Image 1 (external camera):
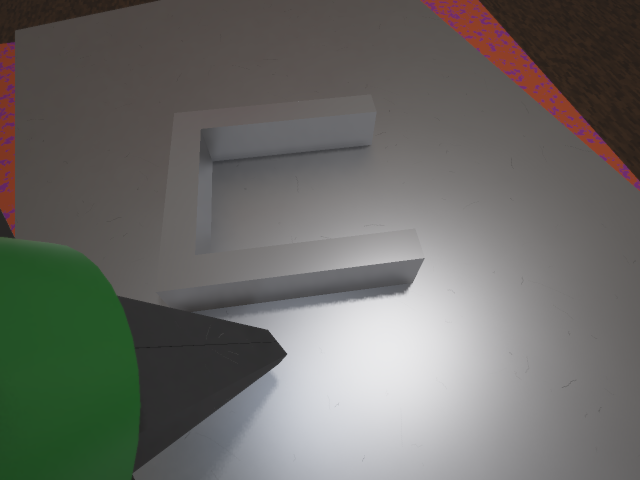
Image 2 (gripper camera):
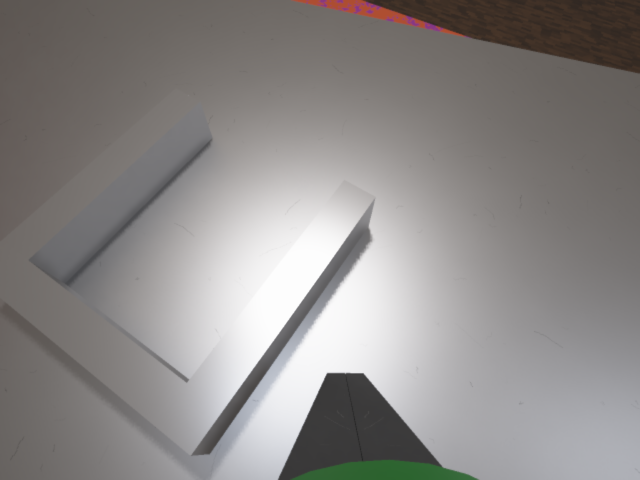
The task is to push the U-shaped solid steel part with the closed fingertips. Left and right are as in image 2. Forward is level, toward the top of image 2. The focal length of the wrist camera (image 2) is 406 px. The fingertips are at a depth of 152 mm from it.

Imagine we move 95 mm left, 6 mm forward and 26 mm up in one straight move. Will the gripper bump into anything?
No

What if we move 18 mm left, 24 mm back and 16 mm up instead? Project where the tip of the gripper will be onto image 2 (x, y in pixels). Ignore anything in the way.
(291, 452)

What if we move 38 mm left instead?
(243, 378)
